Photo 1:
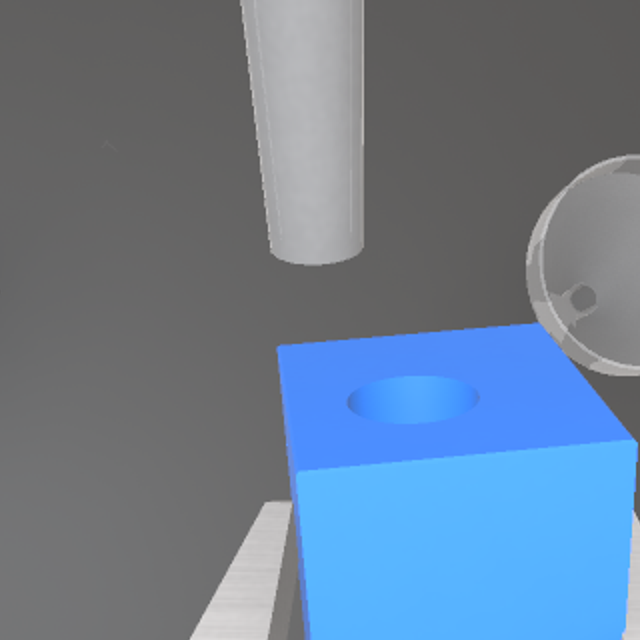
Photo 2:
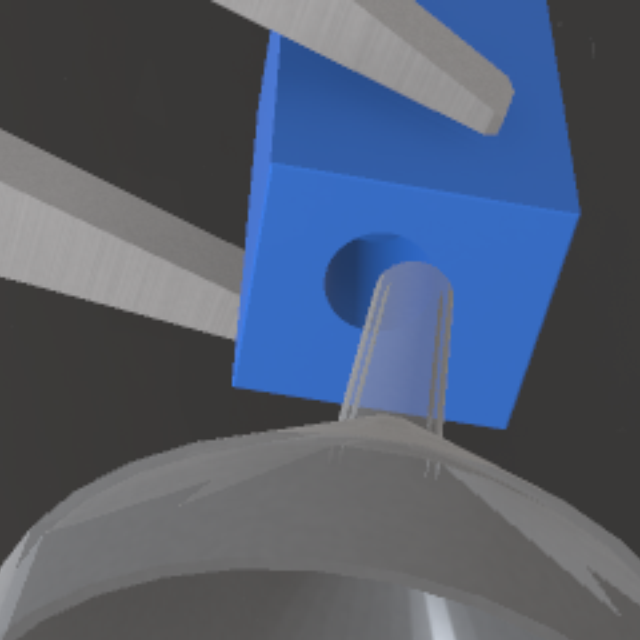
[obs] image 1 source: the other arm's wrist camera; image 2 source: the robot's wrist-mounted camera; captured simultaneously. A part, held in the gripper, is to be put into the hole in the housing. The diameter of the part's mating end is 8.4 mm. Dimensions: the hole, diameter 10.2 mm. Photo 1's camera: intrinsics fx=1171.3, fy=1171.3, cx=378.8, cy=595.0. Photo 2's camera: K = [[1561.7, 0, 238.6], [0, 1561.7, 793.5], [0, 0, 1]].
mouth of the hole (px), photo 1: (413, 398)
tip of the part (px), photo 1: (316, 247)
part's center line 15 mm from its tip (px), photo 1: (304, 21)
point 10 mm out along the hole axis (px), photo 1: (408, 268)
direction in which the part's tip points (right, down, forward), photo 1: [0.02, 0.80, 0.60]
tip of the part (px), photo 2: (413, 296)
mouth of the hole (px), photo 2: (379, 283)
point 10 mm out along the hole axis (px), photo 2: (379, 346)
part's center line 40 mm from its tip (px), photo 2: (355, 621)
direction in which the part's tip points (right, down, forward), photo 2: [0.17, -0.76, 0.63]
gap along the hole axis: 11.6 mm
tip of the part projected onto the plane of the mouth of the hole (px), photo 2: (411, 223)
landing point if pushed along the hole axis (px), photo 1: (328, 399)

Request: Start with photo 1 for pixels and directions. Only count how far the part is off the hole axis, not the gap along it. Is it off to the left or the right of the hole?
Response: left

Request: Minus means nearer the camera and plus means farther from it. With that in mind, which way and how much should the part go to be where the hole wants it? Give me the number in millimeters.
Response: -0.9 mm

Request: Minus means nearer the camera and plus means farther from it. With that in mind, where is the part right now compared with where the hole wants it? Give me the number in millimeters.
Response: +0.9 mm

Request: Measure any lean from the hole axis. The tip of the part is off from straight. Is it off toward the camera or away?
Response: away

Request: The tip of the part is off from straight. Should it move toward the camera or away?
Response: toward
